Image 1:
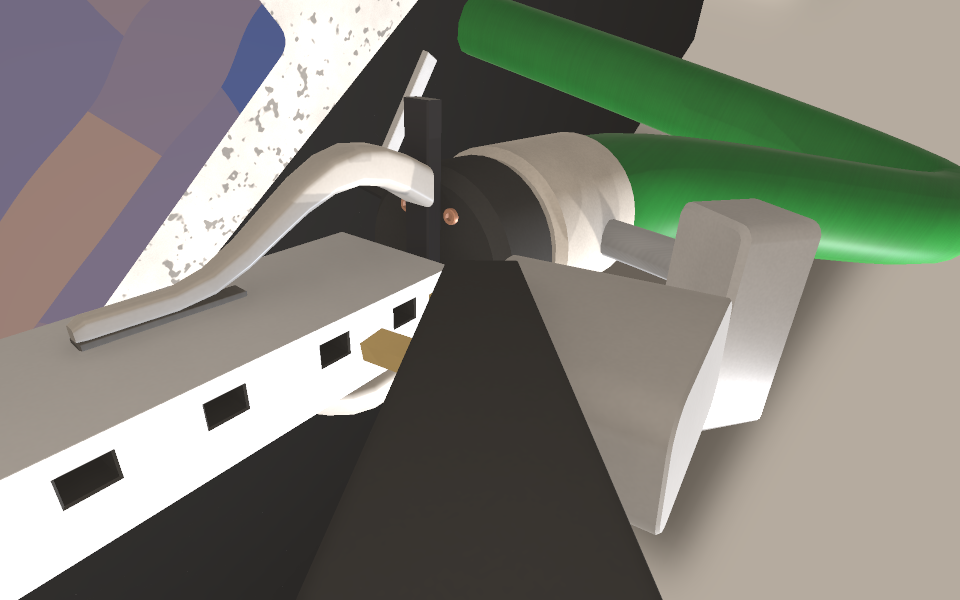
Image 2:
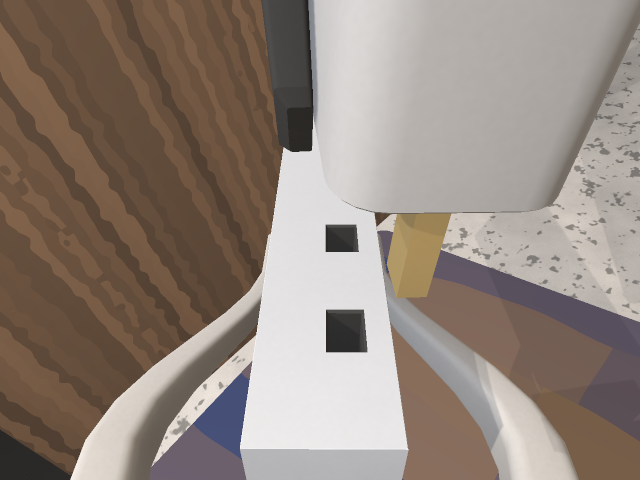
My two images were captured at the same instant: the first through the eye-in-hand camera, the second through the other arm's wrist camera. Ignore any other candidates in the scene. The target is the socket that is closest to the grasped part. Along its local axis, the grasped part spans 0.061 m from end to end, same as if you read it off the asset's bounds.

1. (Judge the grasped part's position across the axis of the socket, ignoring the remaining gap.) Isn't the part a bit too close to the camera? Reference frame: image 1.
Yes
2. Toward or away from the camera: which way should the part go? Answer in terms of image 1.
Away from the camera
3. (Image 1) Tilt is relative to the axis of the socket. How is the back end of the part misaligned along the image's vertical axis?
Tilted up
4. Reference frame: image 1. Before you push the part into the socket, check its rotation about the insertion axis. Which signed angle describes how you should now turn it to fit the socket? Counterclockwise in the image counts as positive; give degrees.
-6°
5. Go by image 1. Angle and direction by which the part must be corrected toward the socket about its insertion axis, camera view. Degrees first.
6° clockwise
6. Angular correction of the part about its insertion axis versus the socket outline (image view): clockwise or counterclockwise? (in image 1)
clockwise
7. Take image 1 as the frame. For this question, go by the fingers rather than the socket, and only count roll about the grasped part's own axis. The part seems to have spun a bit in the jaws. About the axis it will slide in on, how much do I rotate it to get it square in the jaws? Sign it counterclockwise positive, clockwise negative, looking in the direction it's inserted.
-2°
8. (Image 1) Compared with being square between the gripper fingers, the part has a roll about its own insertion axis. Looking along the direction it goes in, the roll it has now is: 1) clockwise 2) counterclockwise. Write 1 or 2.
2
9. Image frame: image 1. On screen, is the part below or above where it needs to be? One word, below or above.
above
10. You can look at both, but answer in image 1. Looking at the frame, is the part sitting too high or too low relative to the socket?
Too high
